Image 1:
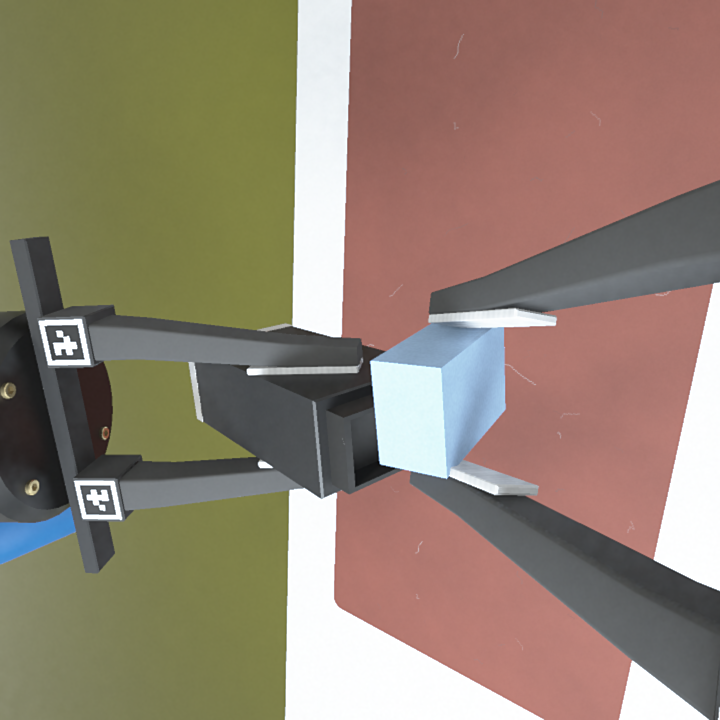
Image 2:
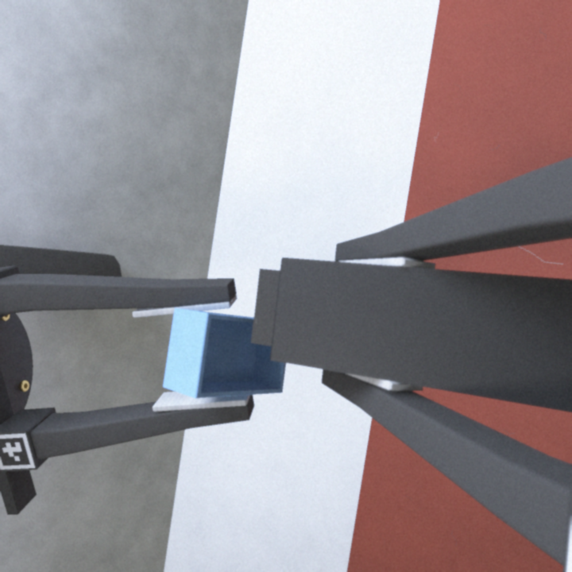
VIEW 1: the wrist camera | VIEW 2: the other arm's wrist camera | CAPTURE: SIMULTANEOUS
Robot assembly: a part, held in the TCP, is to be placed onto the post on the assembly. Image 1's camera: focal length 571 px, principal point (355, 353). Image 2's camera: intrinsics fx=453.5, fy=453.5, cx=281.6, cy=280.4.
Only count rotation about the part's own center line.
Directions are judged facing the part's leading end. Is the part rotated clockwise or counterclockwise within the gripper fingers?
Clockwise
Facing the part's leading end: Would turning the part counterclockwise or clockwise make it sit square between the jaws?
Counterclockwise
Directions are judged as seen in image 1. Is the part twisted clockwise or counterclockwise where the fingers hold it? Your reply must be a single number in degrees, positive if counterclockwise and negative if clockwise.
22
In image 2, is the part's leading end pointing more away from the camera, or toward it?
Toward
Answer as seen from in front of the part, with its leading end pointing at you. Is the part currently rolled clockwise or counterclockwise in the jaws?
Clockwise
